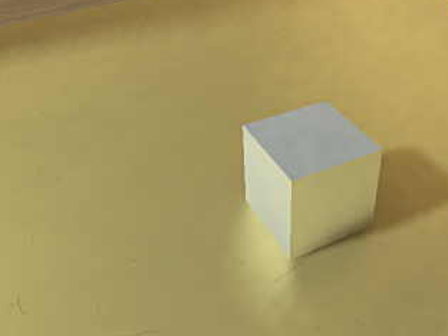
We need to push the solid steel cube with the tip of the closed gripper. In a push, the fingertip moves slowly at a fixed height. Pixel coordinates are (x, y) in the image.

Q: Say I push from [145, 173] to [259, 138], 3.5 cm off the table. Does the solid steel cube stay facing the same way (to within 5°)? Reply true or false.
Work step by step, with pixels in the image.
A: In the image, it goes mostly right.
The center of mass is at [308, 176]. Projected to the push's height, it's at [309, 154].
The push's line passes above the center of mass.
Pushing right, above the center of mass, turns it clockwise.
Answer: false
